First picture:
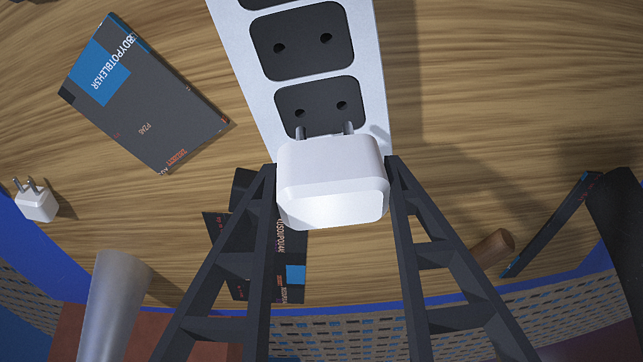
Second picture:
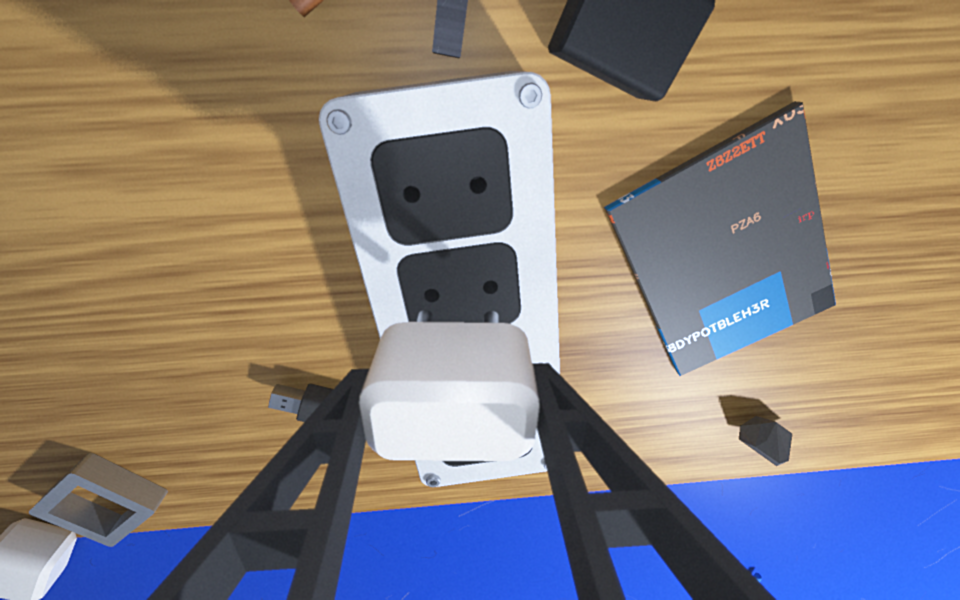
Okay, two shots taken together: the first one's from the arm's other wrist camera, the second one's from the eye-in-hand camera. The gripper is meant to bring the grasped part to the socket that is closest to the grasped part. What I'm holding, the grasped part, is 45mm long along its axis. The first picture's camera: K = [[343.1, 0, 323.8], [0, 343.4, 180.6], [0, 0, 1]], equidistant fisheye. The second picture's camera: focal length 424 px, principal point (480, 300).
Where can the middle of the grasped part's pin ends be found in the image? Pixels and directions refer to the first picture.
(323, 126)
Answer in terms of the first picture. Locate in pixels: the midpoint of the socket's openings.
(320, 109)
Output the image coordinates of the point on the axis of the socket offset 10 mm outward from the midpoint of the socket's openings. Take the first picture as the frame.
(321, 123)
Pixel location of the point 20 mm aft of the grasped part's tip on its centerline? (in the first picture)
(328, 159)
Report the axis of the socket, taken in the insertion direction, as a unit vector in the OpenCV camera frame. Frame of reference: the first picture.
[-0.01, -0.73, 0.68]
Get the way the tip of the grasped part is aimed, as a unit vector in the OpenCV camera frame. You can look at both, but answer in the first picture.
[-0.08, -0.71, 0.69]
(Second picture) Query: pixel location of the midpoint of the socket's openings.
(461, 291)
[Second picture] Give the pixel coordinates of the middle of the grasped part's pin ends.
(458, 315)
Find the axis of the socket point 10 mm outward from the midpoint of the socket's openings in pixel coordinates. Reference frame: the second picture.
(462, 307)
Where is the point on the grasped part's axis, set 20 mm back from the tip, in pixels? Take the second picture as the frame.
(455, 357)
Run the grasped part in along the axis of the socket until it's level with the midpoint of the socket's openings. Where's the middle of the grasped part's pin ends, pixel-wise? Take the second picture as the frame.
(457, 293)
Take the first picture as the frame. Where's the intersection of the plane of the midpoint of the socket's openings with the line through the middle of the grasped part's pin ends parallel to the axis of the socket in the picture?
(323, 107)
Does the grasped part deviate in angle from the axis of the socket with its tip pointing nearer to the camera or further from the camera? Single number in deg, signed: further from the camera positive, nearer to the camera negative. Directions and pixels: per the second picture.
-1
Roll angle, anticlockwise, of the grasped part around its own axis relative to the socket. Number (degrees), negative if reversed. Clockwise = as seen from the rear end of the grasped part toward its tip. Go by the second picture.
-8
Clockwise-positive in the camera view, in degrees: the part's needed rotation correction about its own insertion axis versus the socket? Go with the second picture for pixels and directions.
-8°
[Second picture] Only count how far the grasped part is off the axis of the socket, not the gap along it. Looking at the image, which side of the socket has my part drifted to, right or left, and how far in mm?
Left, 1.2 mm
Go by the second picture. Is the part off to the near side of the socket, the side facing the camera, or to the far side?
far
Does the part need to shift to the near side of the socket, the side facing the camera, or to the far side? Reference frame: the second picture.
near
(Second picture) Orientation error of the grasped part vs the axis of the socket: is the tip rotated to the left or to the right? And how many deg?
4 degrees right
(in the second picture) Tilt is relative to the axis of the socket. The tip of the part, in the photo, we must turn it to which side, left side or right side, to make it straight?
left
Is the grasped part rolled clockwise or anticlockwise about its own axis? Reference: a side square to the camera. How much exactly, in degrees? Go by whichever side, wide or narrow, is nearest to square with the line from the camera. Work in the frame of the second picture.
5 degrees anticlockwise
